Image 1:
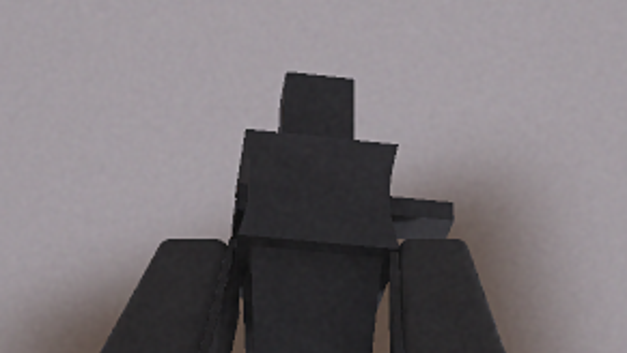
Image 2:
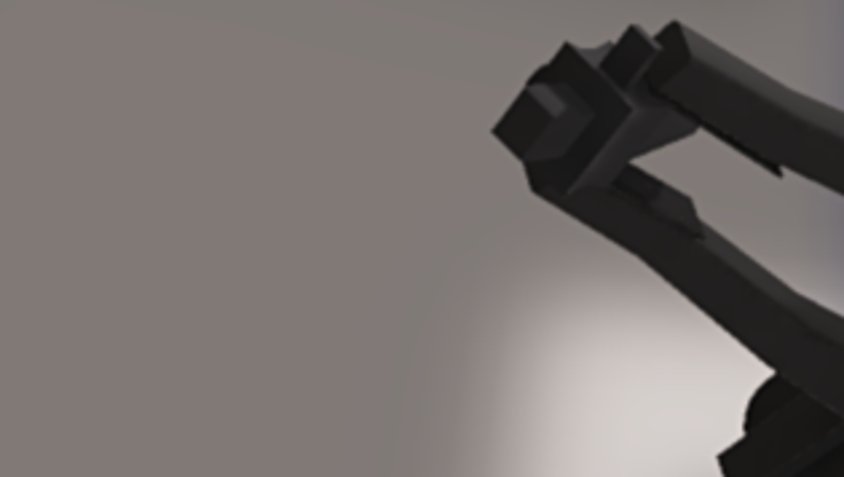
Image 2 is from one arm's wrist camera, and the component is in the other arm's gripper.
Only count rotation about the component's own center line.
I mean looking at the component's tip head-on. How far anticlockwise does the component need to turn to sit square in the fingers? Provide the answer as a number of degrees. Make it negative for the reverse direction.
-10

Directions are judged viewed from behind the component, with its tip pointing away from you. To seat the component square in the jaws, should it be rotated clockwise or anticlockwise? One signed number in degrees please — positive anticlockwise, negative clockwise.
10

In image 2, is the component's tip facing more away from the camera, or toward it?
Toward

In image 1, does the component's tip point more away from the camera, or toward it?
Away

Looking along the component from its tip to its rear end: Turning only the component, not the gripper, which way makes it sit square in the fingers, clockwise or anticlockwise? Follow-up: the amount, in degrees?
10° clockwise
